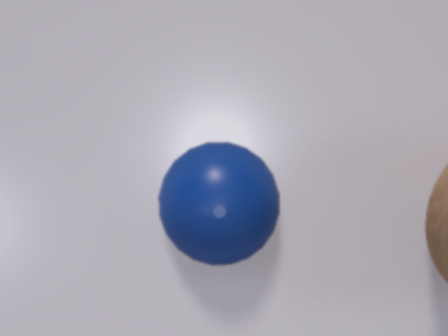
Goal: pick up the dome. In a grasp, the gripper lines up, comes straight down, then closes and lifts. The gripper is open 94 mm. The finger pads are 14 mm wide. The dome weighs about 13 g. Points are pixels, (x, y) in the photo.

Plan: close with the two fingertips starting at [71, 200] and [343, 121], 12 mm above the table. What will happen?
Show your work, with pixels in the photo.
Way in: clear.
The fingers overlap it by 8 mm from their tips.
They meet a corner or a slope.
That's too steep for friction to hold.
Answer: It slips out of the fingers as they lift.
